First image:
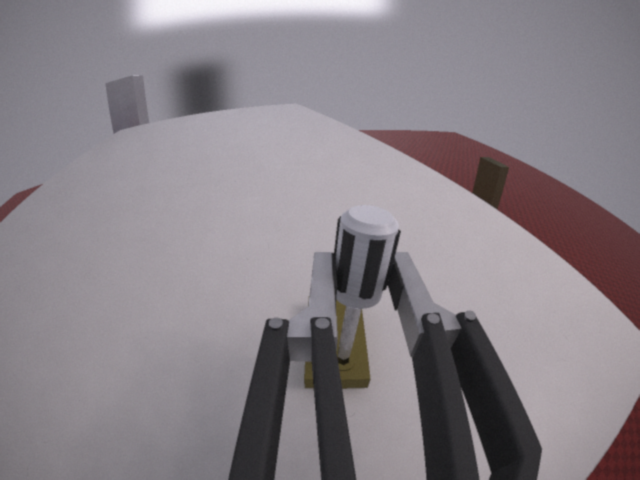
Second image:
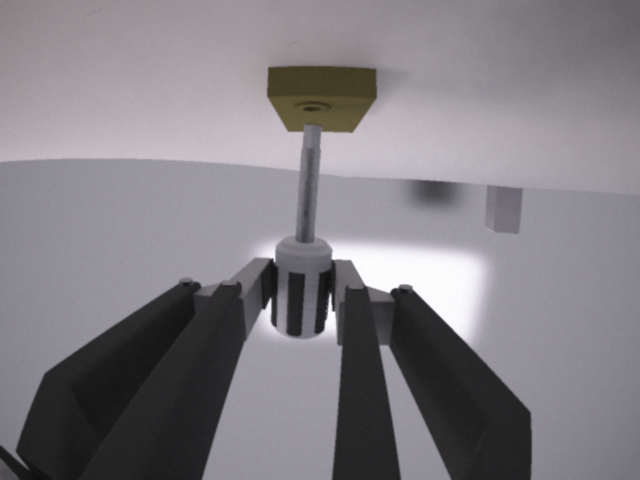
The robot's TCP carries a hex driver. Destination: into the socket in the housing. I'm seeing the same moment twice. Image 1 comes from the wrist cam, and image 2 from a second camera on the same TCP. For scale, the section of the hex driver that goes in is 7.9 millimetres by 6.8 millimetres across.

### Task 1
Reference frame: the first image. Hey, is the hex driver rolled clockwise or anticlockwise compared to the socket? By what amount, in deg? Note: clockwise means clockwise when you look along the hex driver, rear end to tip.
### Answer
anticlockwise, 1°

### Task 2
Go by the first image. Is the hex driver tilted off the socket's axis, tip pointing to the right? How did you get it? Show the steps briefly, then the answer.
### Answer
Tip at (343, 354)
50 mm back along its center line: (356, 293)
If it were straight, that would be at (350, 297)
The difference has a component of 5.5 px to the right
At about 2.07 px/mm, that's 5.5 / 2.07 = 2.7 mm
Its rear end leans asin(2.7 / 50) = 3° that way, so its tip points to the left
=> no

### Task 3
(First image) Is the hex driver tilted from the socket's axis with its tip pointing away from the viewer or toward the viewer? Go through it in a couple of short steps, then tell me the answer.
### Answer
Tip at (343, 354)
50 mm back along its center line: (356, 293)
If it were straight, that would be at (350, 297)
The difference has a component of 5.0 px away from the viewer
At about 1.44 px/mm, that's 5.0 / 1.44 = 3.5 mm
Its rear end leans asin(3.5 / 50) = 4° that way, so its tip points toward the viewer
=> toward
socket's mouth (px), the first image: (343, 359)
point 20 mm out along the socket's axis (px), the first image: (345, 341)
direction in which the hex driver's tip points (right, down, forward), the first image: [-0.06, 0.86, 0.50]
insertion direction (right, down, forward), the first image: [0.00, 0.83, 0.55]
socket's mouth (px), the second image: (312, 109)
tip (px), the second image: (313, 124)
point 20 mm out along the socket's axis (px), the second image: (311, 157)
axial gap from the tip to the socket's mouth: 6.7 mm
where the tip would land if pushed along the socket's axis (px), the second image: (313, 109)
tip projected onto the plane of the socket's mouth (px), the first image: (342, 360)
